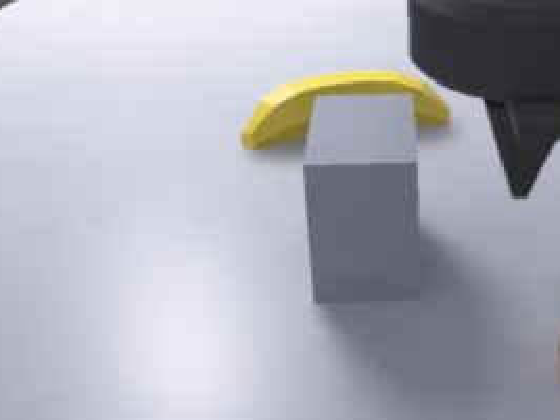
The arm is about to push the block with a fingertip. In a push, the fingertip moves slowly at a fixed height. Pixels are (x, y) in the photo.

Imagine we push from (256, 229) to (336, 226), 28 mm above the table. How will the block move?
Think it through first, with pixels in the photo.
In the photo, it goes mostly right.
The center of mass is at (365, 193).
The push's line passes below the center of mass.
Pushing right, below the center of mass, turns it counterclockwise.
Answer: It slides, and turns counterclockwise by about 20° (seen from above).
